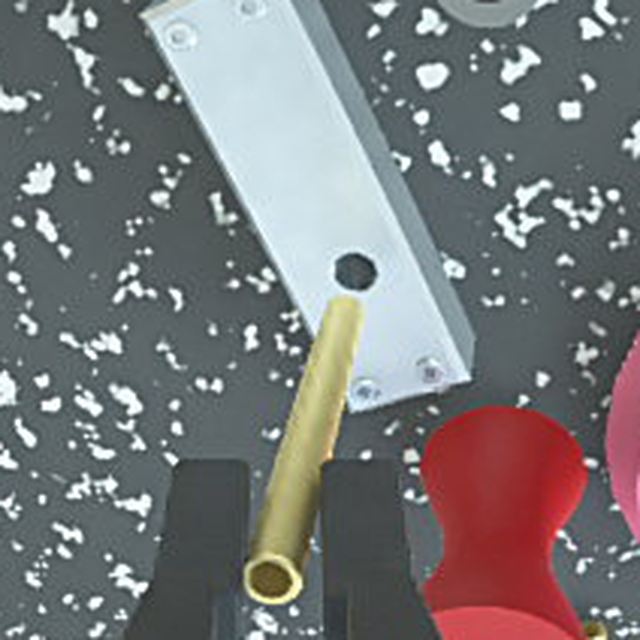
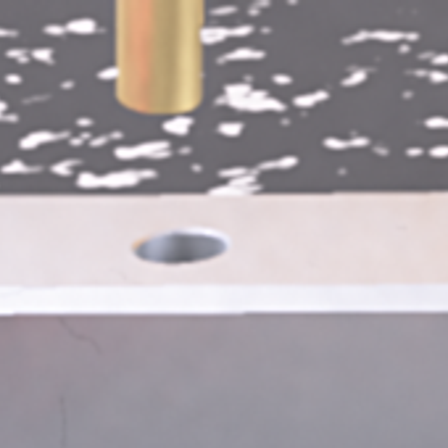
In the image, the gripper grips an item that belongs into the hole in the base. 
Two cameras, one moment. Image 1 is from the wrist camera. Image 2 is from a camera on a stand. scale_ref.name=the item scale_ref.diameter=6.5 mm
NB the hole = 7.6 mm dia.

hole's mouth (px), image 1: (354, 273)
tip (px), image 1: (344, 313)
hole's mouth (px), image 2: (181, 245)
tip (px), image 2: (159, 96)
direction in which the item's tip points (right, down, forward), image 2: [-0.09, 0.78, 0.62]
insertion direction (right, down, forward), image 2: [0.02, 0.84, 0.54]
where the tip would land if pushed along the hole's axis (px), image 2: (173, 244)
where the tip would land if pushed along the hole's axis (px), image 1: (354, 276)

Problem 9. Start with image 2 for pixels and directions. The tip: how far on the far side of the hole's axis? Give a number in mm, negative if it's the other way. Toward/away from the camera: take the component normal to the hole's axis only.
+0.4

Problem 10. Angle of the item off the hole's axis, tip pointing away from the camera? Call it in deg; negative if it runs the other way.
+7

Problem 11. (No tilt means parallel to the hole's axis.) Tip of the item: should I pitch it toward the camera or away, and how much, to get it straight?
Toward, 7°
